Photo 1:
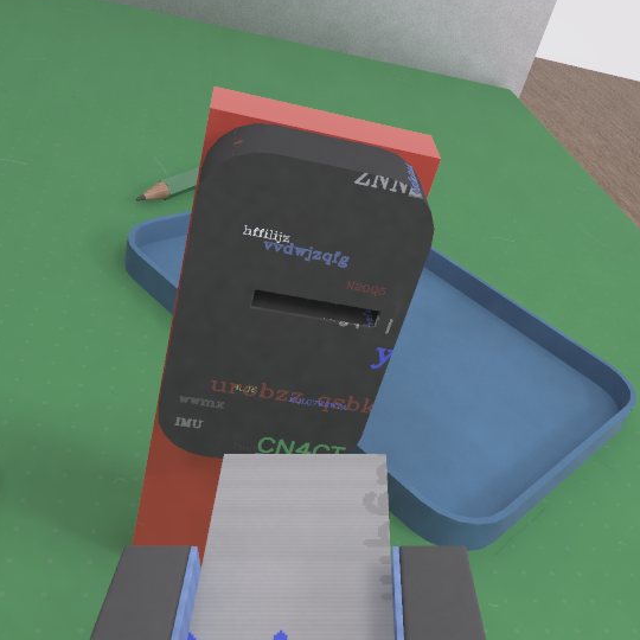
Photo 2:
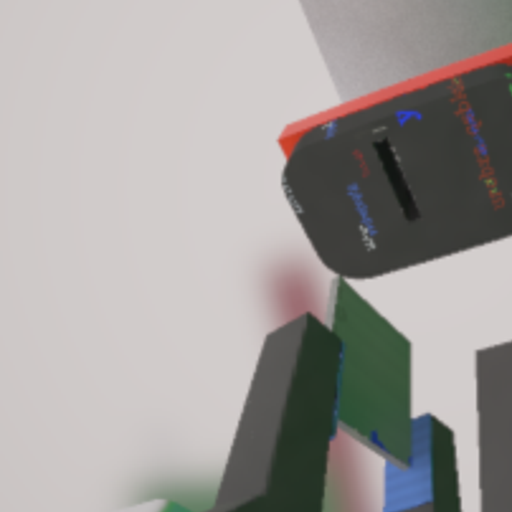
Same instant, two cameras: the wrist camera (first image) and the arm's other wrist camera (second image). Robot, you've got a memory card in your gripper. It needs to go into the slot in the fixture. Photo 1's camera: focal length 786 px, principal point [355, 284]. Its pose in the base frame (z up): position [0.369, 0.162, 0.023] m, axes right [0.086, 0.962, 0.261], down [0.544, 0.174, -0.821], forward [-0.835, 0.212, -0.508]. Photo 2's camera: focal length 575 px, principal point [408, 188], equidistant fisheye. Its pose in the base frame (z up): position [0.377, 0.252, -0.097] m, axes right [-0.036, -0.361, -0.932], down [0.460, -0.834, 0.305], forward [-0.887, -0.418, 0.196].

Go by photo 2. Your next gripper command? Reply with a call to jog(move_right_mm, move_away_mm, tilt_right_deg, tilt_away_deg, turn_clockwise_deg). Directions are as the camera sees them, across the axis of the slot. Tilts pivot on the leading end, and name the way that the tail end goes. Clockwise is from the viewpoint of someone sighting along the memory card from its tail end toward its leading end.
jog(2.0, -6.7, -3, -4, 15)
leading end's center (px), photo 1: [305, 458]
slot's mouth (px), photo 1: [315, 309]
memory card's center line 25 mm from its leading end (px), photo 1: [294, 604]
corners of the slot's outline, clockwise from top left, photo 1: [254, 290], [379, 312], [374, 327], [251, 306]
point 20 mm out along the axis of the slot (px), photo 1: [320, 372]
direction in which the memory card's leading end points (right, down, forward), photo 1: [0.00, -0.53, 0.85]
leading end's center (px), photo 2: [373, 312]
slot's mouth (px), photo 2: [398, 182]
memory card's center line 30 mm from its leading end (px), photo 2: [365, 432]
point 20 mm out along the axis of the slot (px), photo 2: [393, 219]
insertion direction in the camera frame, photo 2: [0.04, -0.46, 0.89]
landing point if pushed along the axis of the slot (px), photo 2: [388, 202]
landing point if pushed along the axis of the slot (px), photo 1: [297, 285]

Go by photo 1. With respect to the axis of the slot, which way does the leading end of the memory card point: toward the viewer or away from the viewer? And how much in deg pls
away, 1°
